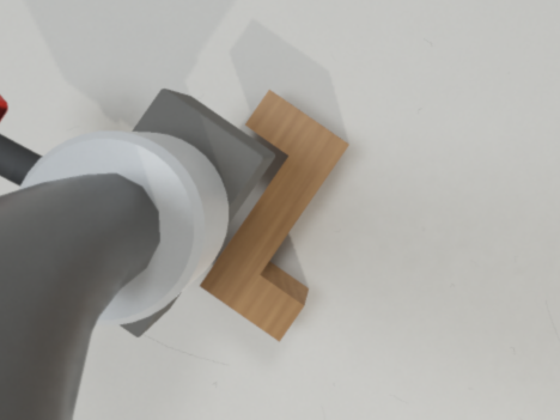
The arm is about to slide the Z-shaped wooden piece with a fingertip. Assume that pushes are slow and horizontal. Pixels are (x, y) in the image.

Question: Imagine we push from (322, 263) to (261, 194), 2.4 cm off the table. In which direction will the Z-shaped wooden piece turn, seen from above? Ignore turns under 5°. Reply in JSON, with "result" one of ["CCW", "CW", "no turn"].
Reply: {"result": "no turn"}
